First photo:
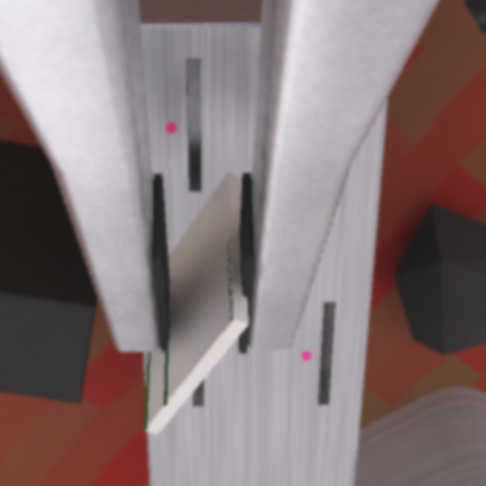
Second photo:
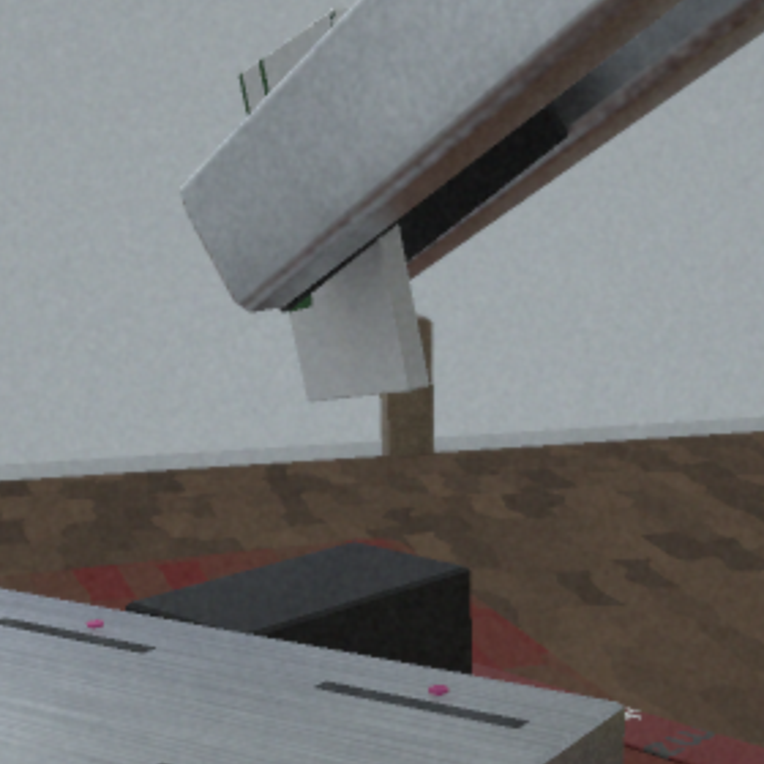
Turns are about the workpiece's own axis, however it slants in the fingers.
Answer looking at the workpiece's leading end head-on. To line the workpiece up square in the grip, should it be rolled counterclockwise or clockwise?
clockwise

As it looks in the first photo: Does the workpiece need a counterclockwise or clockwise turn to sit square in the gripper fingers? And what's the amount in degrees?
30° counterclockwise
